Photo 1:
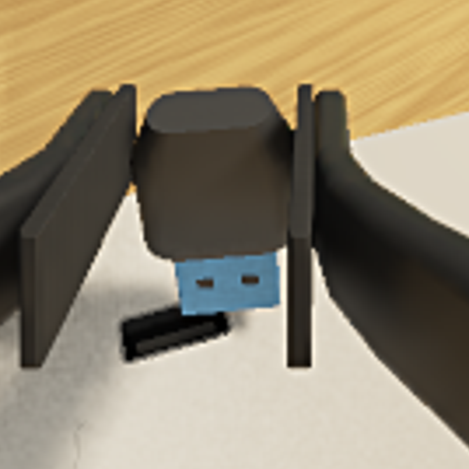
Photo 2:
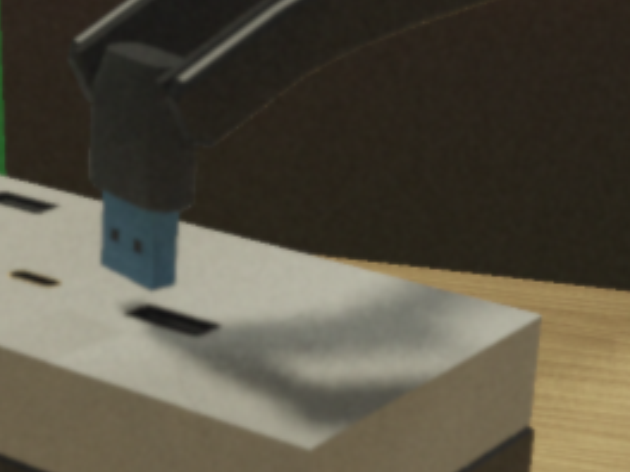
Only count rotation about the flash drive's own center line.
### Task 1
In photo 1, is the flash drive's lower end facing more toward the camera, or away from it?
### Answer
Away
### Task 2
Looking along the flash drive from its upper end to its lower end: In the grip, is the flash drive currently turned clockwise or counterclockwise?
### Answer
Counterclockwise
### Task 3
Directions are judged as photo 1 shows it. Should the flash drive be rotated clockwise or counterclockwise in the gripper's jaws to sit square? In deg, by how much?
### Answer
4 deg clockwise
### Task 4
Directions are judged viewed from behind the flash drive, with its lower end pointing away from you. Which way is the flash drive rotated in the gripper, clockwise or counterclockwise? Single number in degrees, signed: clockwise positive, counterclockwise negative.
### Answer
-4
